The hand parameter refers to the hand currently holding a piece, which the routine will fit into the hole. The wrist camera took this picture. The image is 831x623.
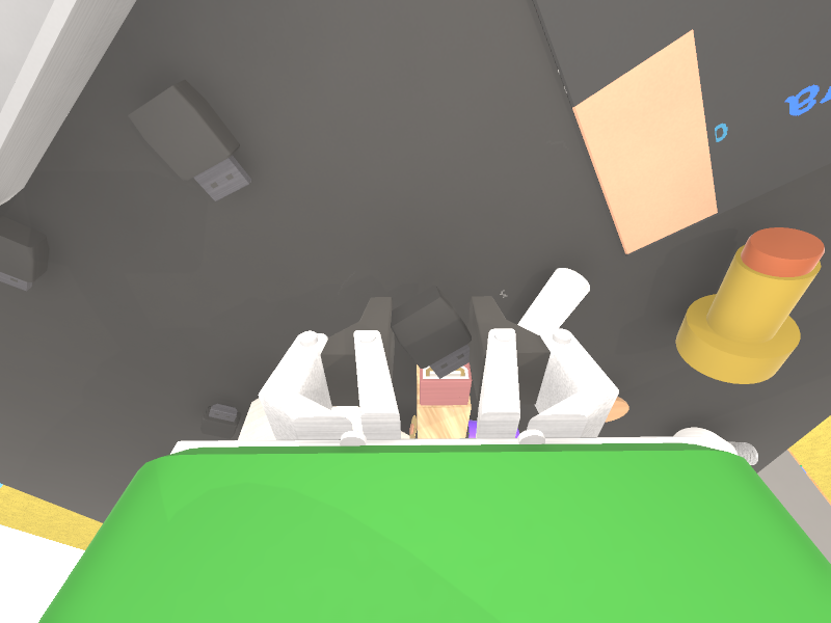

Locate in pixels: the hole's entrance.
(445, 371)
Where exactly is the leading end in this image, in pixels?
(456, 364)
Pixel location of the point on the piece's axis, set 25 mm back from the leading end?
(418, 313)
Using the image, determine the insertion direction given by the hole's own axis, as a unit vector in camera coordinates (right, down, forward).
[0.01, 0.72, 0.70]
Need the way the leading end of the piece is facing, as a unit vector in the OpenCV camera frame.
[0.51, 0.69, 0.51]
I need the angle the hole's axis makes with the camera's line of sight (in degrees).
37 deg
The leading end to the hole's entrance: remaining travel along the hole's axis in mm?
9.7 mm
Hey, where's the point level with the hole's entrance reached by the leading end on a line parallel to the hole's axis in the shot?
(454, 381)
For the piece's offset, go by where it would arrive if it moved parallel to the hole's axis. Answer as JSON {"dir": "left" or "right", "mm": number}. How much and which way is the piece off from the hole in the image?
{"dir": "right", "mm": 3.7}
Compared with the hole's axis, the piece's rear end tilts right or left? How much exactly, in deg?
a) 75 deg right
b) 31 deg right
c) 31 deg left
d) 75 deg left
c
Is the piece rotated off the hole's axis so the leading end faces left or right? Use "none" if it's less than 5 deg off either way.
right
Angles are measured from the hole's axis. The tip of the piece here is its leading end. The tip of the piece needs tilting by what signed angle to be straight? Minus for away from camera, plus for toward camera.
-3°
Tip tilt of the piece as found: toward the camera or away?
As found, the tip is tilted 3° toward the camera.
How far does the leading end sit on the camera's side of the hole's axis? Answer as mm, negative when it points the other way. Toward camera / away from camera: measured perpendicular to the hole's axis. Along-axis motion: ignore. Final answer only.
4.1
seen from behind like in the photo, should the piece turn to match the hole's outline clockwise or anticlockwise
clockwise
